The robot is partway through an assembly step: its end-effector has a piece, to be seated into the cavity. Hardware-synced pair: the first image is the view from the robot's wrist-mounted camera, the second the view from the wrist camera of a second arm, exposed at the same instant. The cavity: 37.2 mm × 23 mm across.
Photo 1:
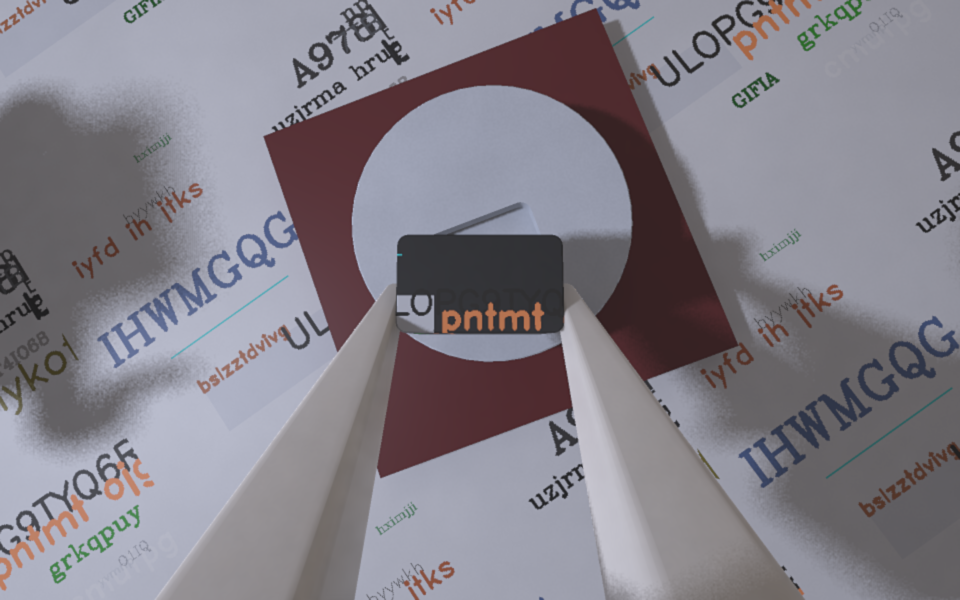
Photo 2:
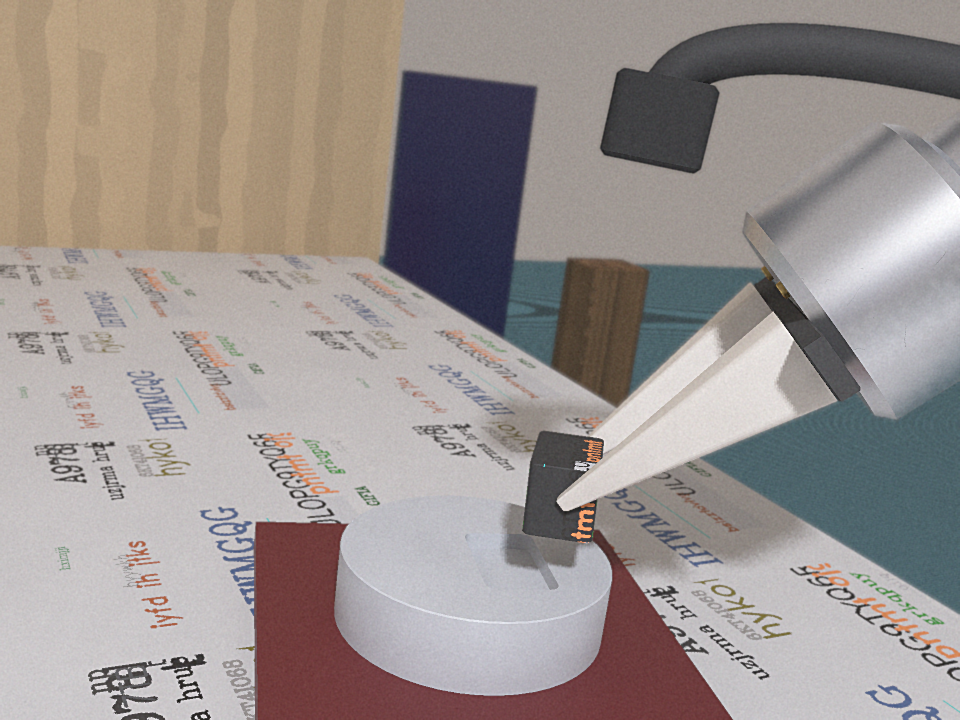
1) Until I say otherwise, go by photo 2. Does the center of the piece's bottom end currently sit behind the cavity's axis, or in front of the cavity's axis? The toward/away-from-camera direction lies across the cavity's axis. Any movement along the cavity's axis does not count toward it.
in front

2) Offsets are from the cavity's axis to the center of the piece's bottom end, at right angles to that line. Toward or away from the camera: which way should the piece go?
Away from the camera

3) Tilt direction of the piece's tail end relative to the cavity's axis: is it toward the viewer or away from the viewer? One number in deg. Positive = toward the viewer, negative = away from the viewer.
-2

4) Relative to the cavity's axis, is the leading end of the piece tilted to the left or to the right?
right

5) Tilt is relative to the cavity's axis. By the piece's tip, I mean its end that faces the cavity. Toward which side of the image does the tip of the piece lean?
Right

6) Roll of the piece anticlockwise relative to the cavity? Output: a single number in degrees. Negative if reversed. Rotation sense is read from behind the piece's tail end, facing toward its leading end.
-20

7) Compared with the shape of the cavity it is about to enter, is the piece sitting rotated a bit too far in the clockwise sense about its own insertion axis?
Yes

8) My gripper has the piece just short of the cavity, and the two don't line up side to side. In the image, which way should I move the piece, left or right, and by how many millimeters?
Left, 13.5 mm

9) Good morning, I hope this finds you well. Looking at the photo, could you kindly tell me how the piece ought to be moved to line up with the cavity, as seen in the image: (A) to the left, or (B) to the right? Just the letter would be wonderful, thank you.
A

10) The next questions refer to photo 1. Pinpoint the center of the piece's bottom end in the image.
[480, 294]

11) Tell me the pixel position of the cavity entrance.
[483, 255]

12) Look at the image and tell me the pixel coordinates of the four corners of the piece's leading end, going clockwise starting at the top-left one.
[413, 255], [546, 255], [547, 334], [412, 334]

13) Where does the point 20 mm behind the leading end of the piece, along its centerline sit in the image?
[480, 284]

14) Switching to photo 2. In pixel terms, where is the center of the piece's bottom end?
[560, 517]

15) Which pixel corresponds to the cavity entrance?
[510, 560]

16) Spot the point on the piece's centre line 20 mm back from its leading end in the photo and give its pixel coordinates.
[568, 456]

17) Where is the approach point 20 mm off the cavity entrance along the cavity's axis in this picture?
[518, 501]

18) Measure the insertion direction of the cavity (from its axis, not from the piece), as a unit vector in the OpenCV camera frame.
[-0.12, 0.95, 0.27]

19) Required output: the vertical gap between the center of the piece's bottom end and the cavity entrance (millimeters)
17.3 mm

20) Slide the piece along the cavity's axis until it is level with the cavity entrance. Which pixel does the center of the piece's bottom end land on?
[552, 568]

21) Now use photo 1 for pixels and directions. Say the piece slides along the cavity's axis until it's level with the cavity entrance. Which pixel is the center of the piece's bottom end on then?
[482, 299]

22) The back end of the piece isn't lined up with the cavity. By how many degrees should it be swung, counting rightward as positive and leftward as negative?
-2°

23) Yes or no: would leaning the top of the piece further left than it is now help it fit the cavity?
yes
